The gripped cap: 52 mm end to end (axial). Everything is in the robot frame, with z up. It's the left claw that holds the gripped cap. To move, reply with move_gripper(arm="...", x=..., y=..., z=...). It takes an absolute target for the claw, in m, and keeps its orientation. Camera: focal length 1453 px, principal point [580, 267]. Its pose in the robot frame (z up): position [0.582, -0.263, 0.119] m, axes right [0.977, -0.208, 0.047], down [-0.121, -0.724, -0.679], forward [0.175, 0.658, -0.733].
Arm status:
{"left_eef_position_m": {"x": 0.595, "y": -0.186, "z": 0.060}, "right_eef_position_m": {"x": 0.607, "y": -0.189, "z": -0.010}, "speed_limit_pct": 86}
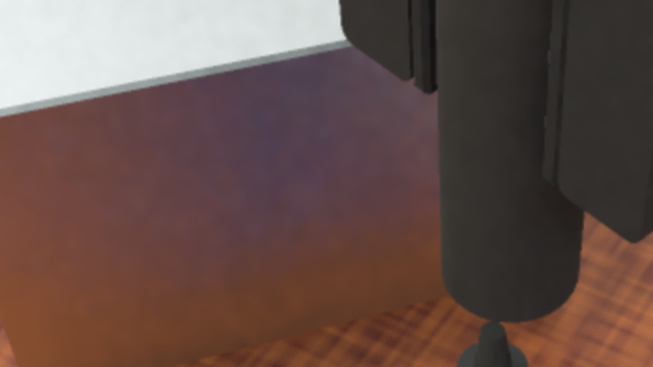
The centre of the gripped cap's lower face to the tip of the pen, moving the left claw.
move_gripper(arm="left", x=0.593, y=-0.188, z=0.055)

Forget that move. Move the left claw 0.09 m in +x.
move_gripper(arm="left", x=0.685, y=-0.186, z=0.060)
